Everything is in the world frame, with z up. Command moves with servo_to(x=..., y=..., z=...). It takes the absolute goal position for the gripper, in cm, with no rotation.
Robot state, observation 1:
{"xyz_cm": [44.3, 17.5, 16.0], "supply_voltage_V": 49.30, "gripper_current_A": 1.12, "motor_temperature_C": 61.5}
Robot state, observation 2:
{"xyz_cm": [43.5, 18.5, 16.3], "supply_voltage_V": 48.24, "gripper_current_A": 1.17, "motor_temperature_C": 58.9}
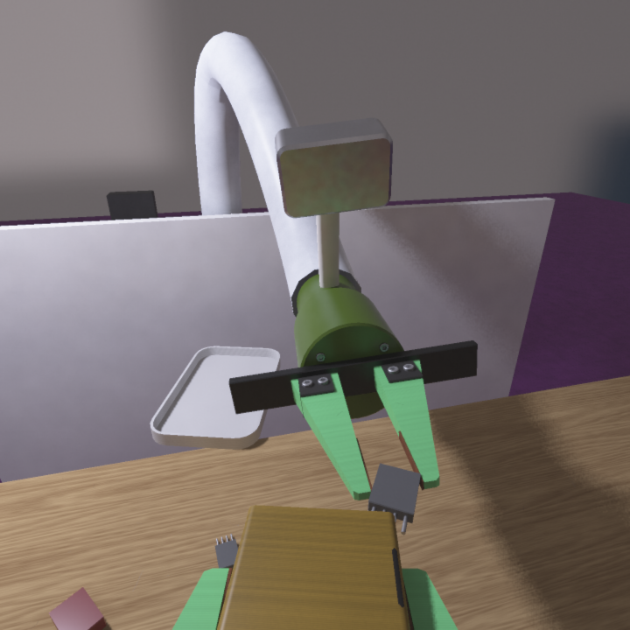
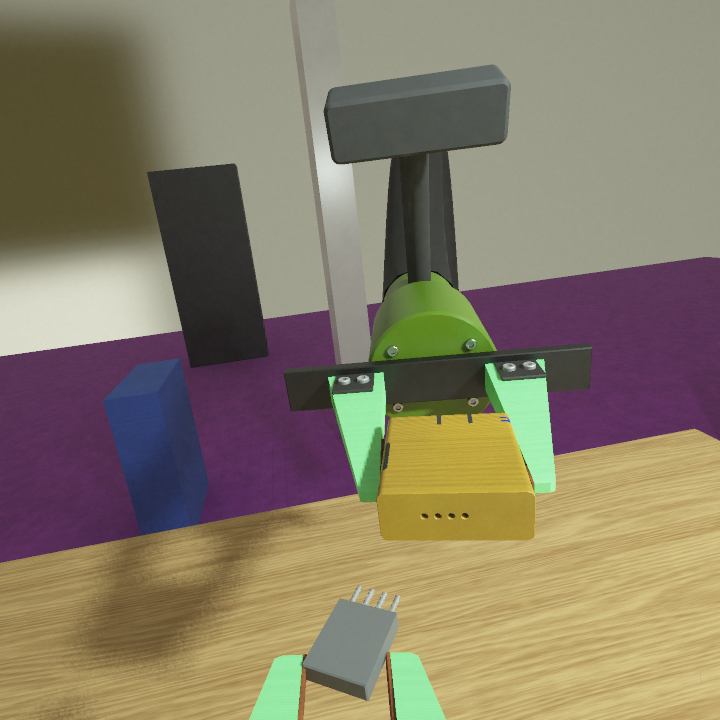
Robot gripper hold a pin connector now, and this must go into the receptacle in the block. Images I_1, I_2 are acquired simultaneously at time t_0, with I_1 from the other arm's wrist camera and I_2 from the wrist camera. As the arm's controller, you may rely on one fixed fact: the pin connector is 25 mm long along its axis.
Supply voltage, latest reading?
48.24 V
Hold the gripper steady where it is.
servo_to(x=43.5, y=18.5, z=16.3)
